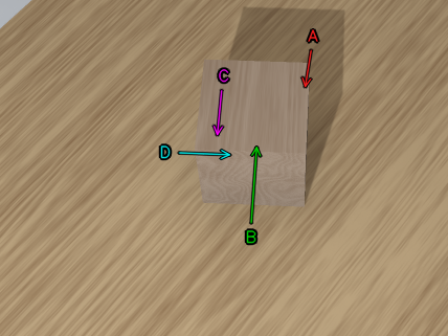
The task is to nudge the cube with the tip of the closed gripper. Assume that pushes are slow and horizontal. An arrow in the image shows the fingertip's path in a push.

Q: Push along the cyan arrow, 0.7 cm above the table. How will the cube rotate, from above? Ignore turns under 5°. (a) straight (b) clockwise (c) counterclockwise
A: a
